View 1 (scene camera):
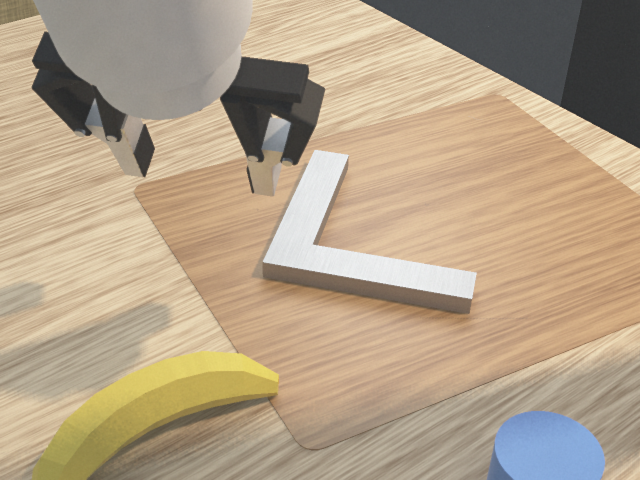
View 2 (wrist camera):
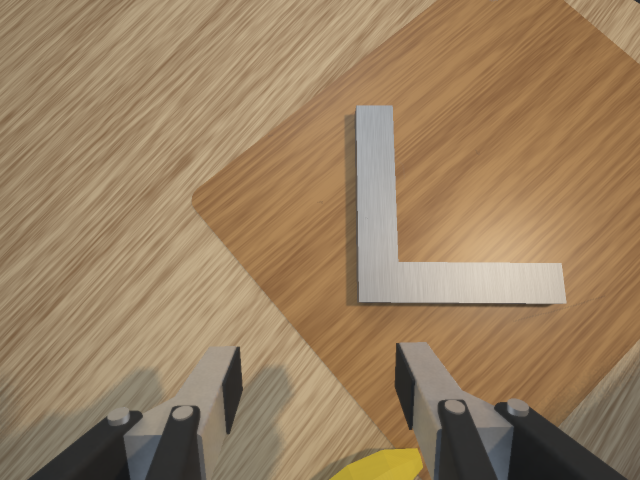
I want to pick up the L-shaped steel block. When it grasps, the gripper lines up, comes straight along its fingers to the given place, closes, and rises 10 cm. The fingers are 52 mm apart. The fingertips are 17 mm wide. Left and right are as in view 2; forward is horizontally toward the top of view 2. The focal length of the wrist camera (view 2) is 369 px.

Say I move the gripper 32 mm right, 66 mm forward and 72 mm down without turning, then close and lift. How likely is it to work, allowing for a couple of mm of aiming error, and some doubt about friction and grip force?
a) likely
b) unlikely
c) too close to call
c

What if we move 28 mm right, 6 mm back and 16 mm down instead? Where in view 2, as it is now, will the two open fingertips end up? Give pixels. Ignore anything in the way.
[323, 378] and [459, 375]

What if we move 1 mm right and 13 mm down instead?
[252, 363] and [391, 360]
